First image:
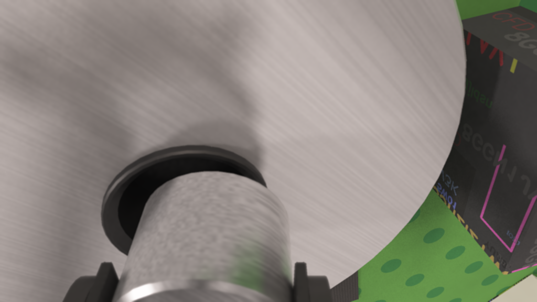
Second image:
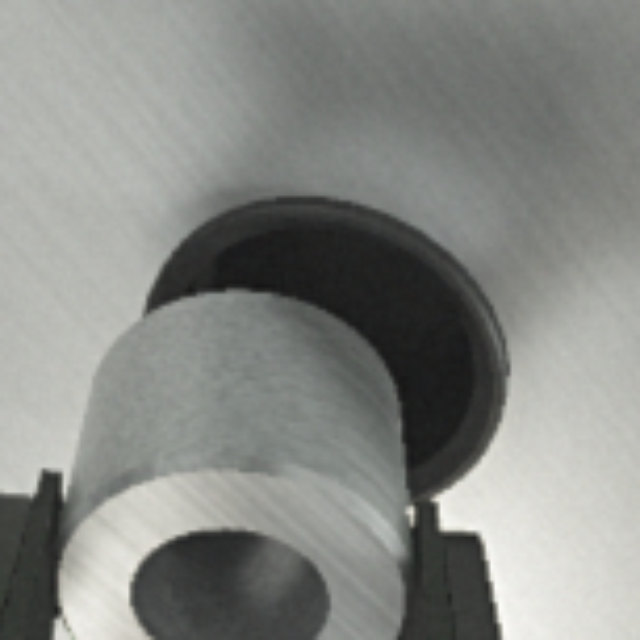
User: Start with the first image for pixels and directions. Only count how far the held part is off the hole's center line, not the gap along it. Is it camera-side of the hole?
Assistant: Yes.
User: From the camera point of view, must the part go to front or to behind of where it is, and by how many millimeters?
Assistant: To behind, 2.8 mm
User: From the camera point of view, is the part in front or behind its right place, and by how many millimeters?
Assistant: In front, 2.8 mm
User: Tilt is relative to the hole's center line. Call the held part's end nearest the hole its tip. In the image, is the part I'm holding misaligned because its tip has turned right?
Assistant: Yes
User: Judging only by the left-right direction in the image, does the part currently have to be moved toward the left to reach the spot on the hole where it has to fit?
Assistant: Yes
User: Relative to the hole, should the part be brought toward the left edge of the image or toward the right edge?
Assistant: It should be brought toward the left edge.
